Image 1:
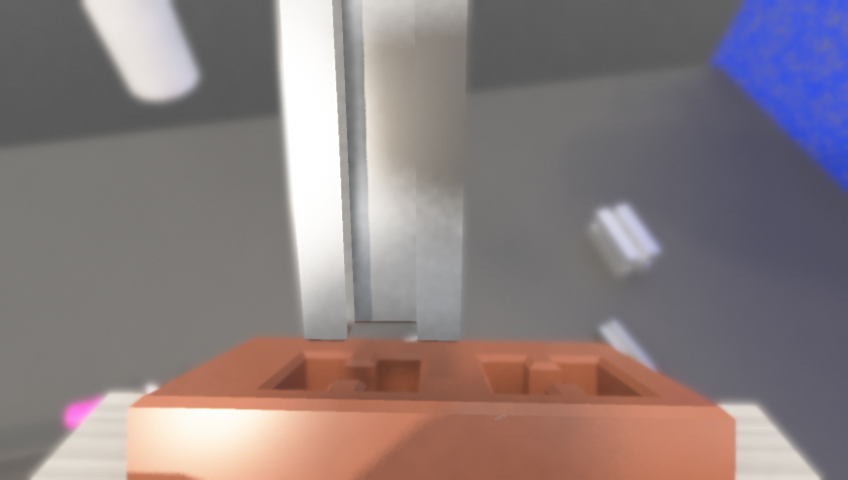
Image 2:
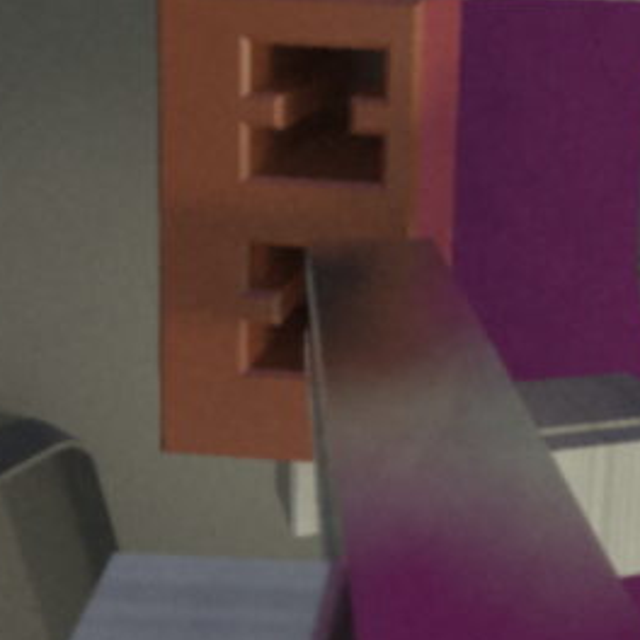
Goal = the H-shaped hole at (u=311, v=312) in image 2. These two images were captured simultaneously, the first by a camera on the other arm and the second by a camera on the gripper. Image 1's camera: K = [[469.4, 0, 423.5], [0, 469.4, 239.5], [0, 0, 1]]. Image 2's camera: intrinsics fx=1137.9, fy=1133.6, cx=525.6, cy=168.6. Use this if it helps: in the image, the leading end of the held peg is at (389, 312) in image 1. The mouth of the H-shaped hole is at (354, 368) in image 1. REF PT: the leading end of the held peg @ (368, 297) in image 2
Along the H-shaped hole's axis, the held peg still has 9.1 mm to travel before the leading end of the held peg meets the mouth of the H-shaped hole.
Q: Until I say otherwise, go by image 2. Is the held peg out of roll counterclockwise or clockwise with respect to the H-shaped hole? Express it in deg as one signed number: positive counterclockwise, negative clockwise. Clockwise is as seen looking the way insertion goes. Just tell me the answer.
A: 0

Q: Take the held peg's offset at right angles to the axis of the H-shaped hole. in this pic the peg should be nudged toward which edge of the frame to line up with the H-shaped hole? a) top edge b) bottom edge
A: b

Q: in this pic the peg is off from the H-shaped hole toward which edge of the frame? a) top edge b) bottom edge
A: a

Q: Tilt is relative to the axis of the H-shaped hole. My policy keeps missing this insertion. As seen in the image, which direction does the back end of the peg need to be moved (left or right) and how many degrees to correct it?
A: Left, 16 degrees

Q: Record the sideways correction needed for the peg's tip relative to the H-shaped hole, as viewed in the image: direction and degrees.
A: Right, 16°

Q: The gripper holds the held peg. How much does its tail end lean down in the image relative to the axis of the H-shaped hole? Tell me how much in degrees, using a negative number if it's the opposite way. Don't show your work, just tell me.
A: 1

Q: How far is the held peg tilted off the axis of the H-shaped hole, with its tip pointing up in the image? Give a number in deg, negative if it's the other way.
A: 1

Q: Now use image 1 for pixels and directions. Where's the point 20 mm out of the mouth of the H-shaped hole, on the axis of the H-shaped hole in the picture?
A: (356, 221)

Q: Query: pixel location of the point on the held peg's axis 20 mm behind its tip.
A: (385, 136)

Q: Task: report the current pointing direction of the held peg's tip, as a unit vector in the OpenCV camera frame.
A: [0.00, 0.97, 0.26]

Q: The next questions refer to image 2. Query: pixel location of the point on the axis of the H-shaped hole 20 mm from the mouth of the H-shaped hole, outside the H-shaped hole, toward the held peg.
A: (270, 363)

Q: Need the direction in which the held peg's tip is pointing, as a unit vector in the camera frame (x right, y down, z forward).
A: [-0.22, -0.19, 0.96]

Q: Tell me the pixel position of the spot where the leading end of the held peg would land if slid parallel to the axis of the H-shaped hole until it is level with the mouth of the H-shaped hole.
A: (381, 277)

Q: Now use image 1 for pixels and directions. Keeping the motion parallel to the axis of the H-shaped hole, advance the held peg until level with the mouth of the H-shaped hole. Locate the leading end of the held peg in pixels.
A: (388, 391)

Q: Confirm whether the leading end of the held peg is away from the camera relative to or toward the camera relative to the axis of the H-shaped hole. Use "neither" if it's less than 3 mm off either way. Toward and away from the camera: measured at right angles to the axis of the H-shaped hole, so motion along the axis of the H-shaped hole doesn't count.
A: toward
